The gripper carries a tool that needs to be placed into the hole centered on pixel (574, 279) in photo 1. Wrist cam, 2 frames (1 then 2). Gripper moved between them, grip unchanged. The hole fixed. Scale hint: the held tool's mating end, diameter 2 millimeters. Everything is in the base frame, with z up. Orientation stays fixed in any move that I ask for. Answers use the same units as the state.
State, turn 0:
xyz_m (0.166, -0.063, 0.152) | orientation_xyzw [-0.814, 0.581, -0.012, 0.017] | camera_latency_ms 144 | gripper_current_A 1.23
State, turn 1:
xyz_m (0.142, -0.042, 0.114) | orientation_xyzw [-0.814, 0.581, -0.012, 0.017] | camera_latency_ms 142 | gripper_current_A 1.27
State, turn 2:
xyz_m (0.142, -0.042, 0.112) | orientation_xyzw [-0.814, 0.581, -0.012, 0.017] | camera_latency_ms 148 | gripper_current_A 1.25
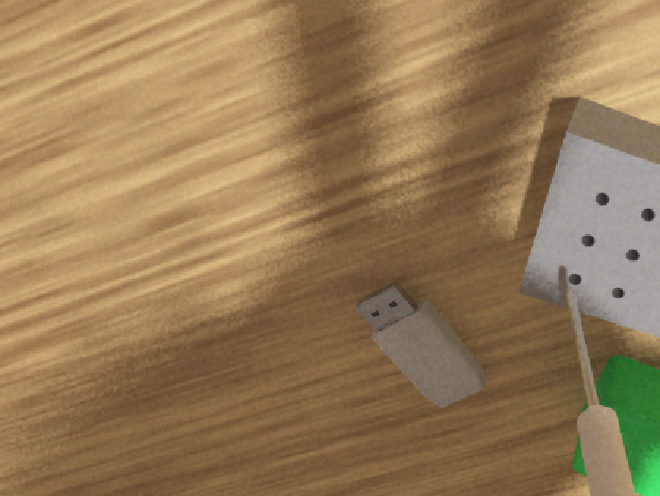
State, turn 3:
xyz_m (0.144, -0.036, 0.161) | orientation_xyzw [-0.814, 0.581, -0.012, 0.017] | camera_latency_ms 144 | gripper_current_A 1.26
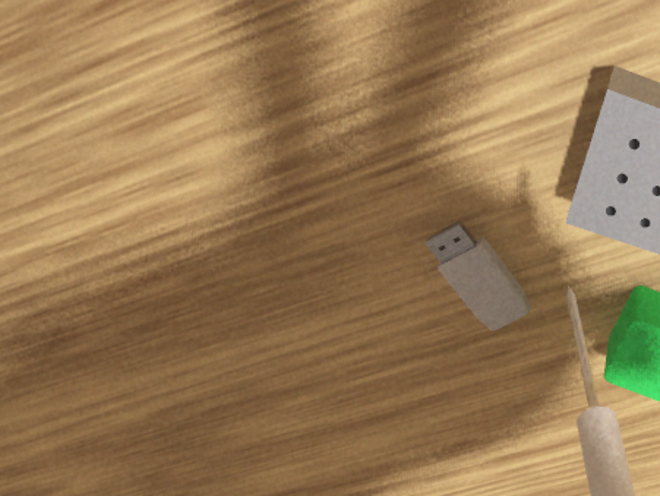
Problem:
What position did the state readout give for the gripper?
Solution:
(0.144, -0.036, 0.161)
